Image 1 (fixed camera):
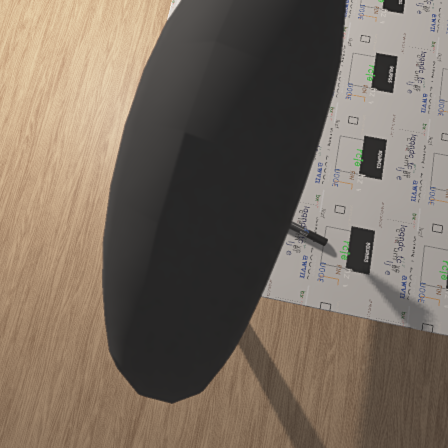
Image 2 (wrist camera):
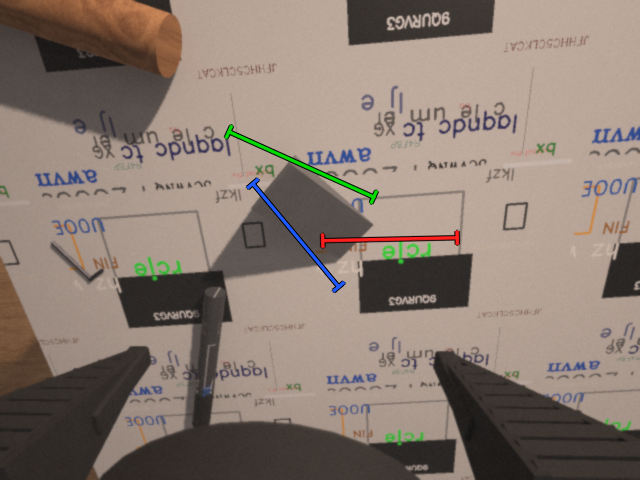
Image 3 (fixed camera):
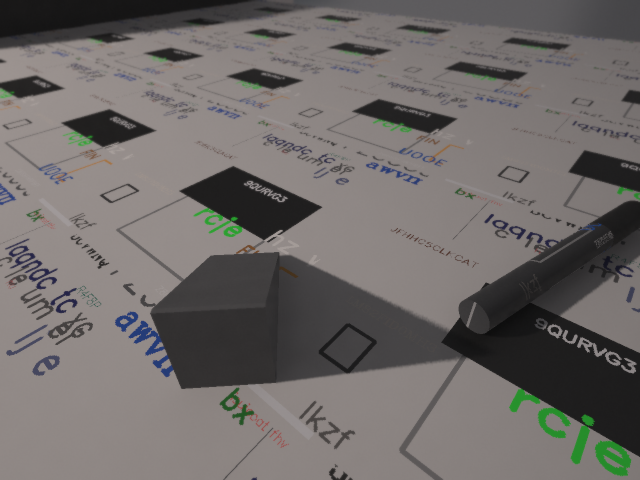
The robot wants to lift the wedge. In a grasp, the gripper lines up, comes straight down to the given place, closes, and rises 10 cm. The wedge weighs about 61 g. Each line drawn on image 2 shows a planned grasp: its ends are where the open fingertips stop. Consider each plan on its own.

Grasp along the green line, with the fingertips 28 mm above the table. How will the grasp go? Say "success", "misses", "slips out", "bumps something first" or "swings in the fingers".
slips out

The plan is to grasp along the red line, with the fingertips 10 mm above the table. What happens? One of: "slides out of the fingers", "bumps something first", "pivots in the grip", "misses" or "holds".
bumps something first

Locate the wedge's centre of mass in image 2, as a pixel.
[306, 203]
